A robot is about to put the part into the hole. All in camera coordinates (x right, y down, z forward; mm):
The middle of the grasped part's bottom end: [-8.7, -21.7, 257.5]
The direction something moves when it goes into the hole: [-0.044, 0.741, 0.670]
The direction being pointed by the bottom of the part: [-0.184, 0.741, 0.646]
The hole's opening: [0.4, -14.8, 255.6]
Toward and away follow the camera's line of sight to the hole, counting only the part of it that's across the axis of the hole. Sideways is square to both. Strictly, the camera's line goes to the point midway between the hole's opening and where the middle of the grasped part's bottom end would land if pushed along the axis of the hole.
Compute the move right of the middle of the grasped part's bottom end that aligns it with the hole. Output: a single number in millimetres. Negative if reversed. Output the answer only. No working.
9.4
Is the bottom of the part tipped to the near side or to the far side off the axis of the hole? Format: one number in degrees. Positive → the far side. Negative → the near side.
-1
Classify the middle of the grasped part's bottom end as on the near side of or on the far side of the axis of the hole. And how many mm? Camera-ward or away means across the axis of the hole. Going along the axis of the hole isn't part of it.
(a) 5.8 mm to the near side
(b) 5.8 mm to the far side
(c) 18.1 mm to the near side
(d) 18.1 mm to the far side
b
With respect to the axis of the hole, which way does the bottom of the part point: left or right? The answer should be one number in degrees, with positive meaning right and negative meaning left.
-8
